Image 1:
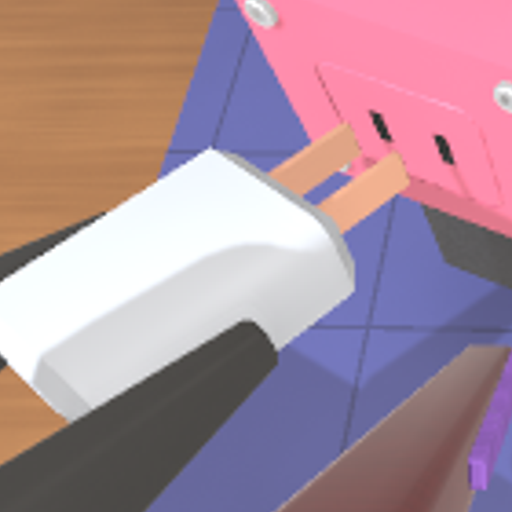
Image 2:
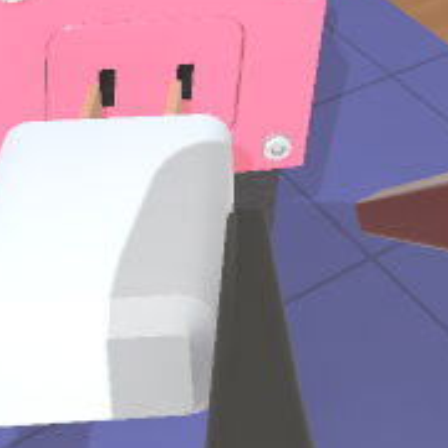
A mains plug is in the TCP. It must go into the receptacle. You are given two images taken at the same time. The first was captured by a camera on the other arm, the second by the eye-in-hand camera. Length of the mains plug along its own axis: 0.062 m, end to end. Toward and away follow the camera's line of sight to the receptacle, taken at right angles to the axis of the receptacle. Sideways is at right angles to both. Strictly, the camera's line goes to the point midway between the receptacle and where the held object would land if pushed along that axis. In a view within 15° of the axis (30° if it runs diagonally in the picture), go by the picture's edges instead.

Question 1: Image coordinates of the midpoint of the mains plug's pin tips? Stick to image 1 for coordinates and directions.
(378, 151)
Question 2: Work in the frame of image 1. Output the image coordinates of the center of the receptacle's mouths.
(412, 138)
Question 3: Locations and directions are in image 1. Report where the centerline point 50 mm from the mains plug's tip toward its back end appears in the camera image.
(113, 338)
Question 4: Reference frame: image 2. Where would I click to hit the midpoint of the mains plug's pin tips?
(137, 98)
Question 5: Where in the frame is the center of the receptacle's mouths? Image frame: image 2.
(145, 85)
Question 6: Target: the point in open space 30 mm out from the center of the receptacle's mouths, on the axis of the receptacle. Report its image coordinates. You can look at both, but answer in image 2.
(176, 210)
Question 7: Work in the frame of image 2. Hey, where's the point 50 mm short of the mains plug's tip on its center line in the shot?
(88, 308)
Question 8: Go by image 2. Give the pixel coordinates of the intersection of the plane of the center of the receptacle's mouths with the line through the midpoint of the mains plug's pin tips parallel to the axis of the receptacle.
(132, 76)
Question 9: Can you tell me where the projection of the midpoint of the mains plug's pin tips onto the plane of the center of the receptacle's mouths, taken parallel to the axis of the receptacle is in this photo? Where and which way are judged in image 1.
(397, 125)
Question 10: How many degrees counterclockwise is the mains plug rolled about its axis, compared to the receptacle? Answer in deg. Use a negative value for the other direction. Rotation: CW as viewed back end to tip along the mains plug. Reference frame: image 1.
7
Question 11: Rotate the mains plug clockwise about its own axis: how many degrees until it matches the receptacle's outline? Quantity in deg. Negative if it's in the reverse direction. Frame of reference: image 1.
7
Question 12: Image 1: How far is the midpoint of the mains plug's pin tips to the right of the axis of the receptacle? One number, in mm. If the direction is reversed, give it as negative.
-3.1
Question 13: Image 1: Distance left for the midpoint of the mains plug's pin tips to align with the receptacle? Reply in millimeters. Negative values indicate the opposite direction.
-3.1
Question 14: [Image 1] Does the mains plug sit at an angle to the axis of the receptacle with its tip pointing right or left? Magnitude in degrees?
right, 16°
